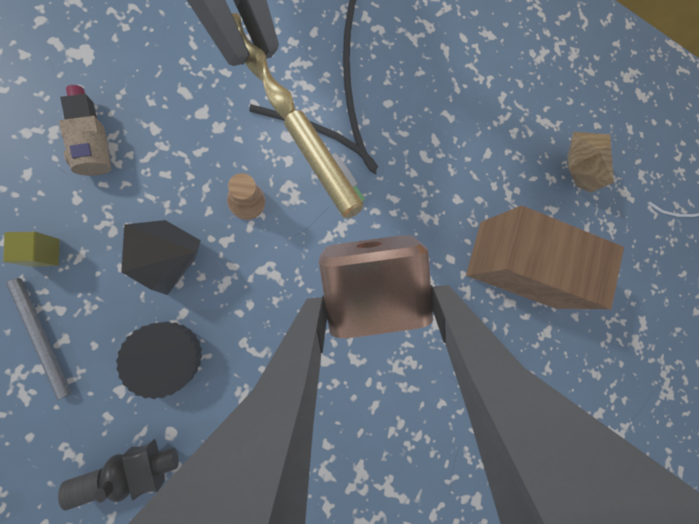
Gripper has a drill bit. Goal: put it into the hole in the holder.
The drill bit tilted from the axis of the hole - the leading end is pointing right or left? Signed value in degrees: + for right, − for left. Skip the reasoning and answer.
+25
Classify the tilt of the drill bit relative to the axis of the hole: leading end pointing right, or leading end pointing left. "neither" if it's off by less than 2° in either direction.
right
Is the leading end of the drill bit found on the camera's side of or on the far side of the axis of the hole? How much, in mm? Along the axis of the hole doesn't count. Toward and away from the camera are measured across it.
far side, 6 mm
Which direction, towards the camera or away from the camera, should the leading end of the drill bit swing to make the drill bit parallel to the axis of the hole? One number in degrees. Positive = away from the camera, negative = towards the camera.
+28
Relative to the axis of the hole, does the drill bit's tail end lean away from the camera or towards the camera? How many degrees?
away, 28°
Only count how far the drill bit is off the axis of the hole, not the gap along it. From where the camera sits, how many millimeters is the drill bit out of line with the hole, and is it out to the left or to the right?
4 mm, to the left
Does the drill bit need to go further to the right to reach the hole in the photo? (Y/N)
Y
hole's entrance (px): (369, 244)
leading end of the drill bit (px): (354, 212)
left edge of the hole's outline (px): (356, 246)
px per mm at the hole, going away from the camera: 0.6
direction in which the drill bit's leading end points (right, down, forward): [0.51, 0.83, -0.23]
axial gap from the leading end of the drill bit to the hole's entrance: 12 mm
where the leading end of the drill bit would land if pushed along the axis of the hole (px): (358, 242)
